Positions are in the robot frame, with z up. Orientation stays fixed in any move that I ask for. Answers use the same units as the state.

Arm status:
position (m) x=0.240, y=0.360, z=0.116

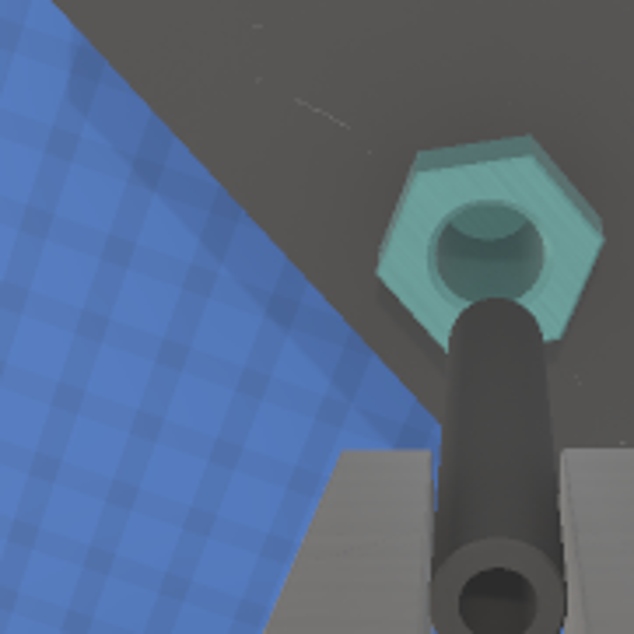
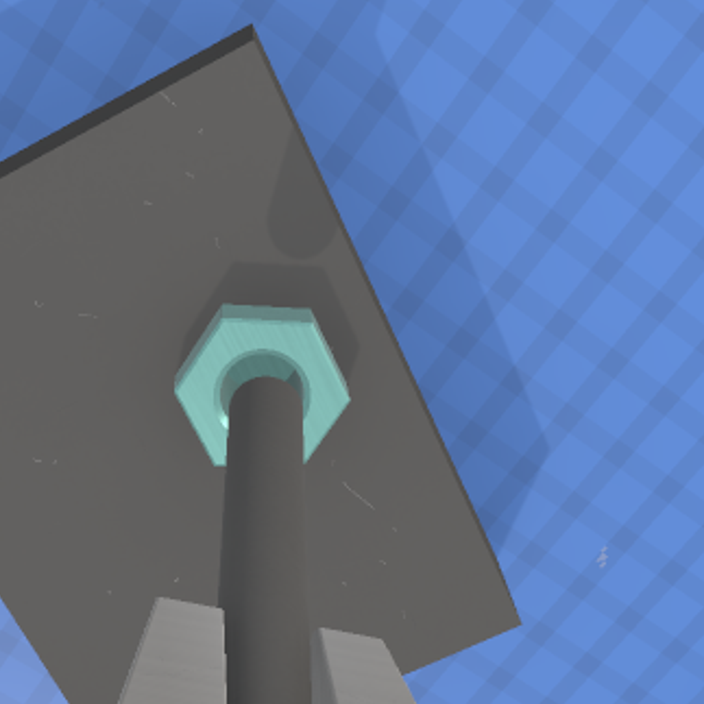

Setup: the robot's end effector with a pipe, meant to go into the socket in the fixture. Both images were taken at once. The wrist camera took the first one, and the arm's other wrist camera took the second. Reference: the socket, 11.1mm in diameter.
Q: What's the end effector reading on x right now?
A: 0.240 m
